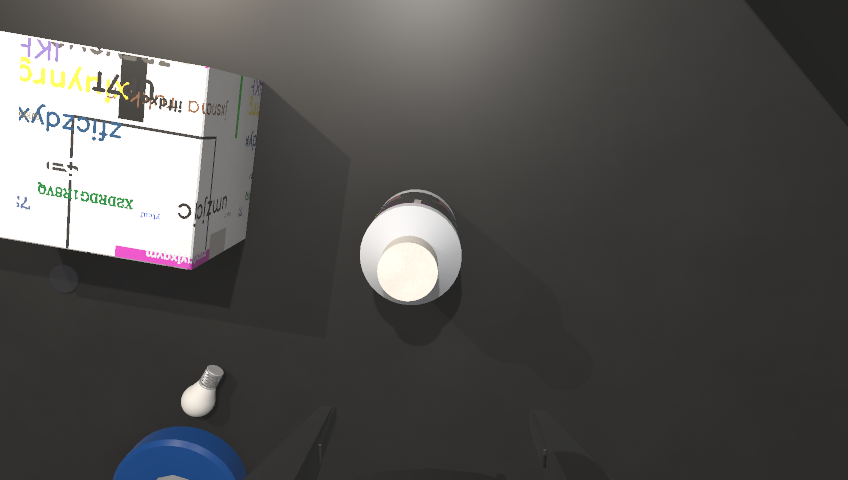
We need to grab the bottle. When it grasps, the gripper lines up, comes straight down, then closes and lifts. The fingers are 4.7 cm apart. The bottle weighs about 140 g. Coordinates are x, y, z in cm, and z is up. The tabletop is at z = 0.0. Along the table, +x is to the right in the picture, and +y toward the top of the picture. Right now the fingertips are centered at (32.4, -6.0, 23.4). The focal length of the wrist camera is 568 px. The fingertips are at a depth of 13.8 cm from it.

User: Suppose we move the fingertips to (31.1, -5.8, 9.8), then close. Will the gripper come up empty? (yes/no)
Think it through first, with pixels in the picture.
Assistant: Open fingertips: (358, 268) and (456, 270)
Their height above the table: 9.8 cm
Way in: clear.
The fingers overlap it by 1.0 cm from their tips.
Width at the pads: 2.7 cm
Once gripped, the pads press on it head-on.
Weight: about 140 g
Center of mass: (413, 244), 0.3 cm horizontally from the middle of where it's gripped
The pads can hold that.
Answer: no

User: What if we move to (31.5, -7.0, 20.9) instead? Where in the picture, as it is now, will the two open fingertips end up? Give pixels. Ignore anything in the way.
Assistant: (321, 404) and (483, 408)

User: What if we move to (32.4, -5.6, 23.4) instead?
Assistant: (336, 399) and (529, 403)

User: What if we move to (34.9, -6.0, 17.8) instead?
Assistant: (439, 331) and (577, 334)

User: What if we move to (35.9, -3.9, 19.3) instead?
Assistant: (471, 287) and (625, 290)

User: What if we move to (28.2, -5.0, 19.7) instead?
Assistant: (221, 321) and (373, 324)
